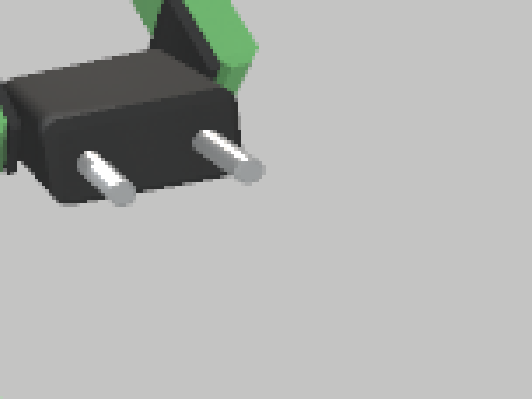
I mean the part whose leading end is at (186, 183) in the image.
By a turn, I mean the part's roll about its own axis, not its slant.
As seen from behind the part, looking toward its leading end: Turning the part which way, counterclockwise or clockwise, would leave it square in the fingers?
Clockwise
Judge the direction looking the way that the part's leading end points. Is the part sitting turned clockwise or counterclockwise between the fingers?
Counterclockwise
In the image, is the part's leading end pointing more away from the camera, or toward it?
Toward
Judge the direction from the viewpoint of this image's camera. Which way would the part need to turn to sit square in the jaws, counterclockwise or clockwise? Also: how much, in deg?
Counterclockwise, 6°
